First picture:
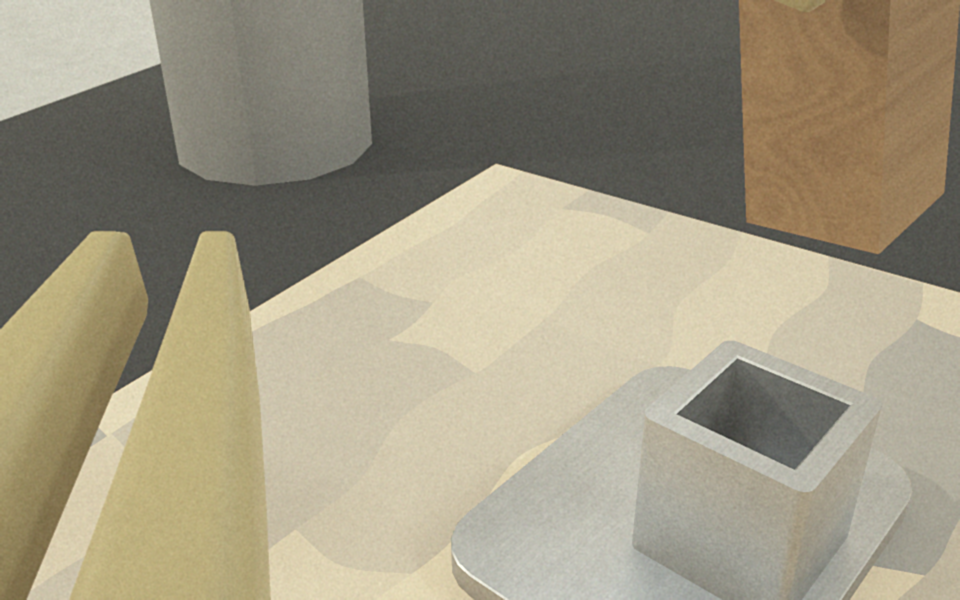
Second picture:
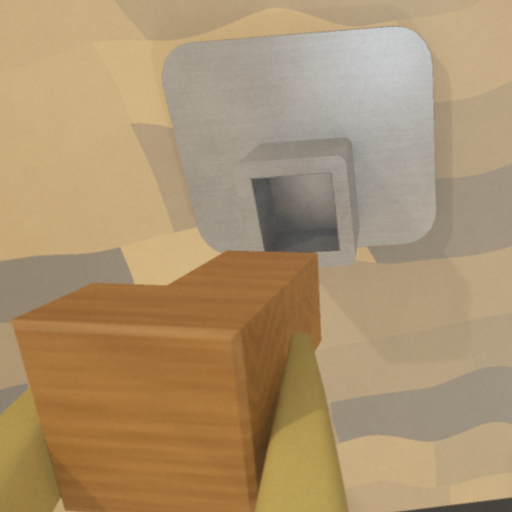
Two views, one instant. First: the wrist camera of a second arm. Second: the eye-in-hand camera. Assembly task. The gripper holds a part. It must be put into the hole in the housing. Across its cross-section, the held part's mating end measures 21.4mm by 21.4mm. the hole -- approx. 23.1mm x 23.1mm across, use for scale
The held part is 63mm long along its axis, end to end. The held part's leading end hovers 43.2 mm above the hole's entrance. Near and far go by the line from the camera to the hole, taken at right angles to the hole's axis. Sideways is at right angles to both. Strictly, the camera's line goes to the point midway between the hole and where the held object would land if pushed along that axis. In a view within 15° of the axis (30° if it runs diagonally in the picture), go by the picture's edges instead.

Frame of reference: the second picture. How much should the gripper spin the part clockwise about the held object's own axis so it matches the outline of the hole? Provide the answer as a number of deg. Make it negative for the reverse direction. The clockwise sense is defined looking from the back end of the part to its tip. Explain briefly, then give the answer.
Across its tip, its midline runs from (272, 251) to (278, 338)
Matched to the hole, that would run from (268, 251) to (281, 338)
So it's rolled about 4° clockwise
Final answer: -4
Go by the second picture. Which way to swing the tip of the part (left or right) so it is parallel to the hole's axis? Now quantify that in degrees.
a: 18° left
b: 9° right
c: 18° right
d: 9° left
d
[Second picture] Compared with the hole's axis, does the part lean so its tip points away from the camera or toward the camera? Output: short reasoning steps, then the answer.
Tip at (275, 296)
50 mm back along its center line: (184, 388)
If it were straight, that would be at (222, 422)
The difference has a component of 14.4 px toward the camera
At about 5.03 px/mm, that's 14.4 / 5.03 = 2.9 mm
Its back end leans asin(2.9 / 50) = 3° that way, so its tip points away from the camera
Final answer: away
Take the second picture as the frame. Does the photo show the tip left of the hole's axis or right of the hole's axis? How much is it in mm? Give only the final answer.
right, 3.5 mm
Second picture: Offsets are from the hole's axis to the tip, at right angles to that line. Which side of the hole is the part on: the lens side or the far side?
the far side
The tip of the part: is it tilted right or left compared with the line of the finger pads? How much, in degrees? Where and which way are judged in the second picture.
right, 6°
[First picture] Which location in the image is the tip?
(844, 207)
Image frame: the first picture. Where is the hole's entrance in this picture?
(763, 408)
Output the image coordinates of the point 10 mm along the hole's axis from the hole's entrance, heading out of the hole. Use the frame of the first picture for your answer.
(771, 363)
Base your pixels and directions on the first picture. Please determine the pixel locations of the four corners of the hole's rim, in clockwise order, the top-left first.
(675, 412), (737, 356), (850, 403), (794, 468)
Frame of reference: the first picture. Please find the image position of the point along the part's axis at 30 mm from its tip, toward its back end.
(849, 16)
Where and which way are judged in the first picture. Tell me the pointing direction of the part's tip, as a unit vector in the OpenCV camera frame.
[0.17, 0.85, 0.51]
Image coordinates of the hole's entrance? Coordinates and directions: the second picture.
(296, 216)
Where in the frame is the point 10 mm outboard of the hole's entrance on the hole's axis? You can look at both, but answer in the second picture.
(291, 226)
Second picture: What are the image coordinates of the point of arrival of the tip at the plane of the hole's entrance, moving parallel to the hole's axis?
(299, 239)
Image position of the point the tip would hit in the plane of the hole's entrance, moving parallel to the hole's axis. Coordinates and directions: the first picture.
(799, 424)
